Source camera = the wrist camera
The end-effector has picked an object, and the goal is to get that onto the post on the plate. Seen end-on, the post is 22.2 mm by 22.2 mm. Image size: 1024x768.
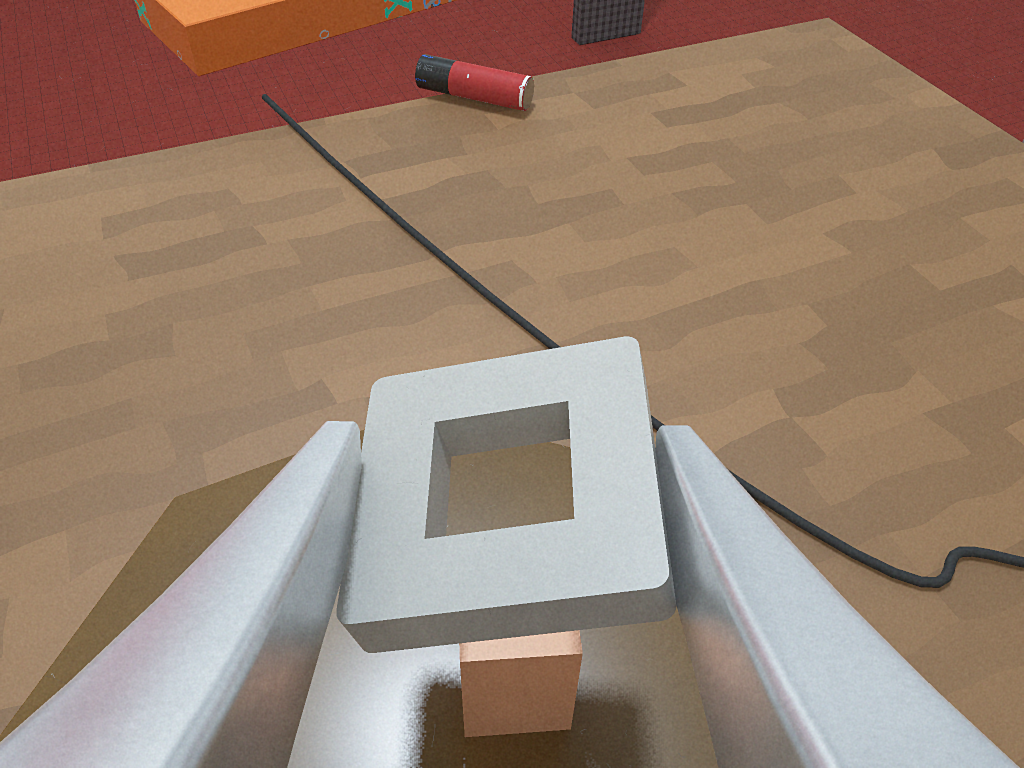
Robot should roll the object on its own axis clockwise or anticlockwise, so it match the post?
anticlockwise

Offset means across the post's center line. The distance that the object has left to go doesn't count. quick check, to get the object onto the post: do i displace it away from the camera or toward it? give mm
toward the camera, 1 mm

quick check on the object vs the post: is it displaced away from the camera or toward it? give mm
away from the camera, 1 mm

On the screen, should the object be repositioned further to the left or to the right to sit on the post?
It should be repositioned further to the right.

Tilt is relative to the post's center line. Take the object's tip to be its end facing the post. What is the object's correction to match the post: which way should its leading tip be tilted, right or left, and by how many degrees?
Left, 15 degrees

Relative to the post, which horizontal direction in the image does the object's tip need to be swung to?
Left
